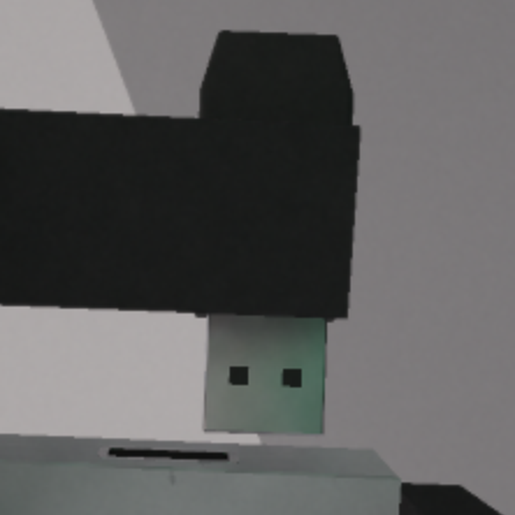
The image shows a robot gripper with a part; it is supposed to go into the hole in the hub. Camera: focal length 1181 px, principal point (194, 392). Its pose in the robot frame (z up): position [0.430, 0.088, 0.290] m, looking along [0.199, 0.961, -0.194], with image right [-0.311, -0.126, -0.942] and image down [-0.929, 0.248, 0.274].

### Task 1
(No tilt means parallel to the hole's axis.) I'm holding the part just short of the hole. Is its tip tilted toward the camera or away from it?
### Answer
Toward the camera.
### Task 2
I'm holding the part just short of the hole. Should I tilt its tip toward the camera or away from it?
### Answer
Away from the camera.
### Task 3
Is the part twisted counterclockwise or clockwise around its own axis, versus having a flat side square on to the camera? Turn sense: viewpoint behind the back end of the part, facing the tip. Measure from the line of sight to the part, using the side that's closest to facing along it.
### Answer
Counterclockwise
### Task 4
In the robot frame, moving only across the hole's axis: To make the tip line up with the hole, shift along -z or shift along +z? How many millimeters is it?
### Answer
8.5 mm +z
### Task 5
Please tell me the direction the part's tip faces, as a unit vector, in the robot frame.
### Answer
[-0.92, 0.21, 0.32]
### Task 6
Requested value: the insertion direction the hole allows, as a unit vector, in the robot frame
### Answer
[-0.88, 0.37, 0.29]
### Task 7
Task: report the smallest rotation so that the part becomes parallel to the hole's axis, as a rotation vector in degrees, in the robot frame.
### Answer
[-3, -1, -9]
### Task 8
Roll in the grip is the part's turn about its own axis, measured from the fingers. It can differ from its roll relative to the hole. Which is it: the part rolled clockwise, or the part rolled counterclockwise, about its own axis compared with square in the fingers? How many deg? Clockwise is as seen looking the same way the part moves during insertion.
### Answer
0.0 degrees
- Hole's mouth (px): (168, 454)
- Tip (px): (261, 434)
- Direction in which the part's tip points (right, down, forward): [-0.04, 1.00, -0.04]
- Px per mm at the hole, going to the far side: 1.8
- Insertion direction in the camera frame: [-0.04, 0.99, 0.13]
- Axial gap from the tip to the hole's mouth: 2.7 mm
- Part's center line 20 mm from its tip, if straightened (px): (272, 234)
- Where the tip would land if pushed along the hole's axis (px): (260, 460)
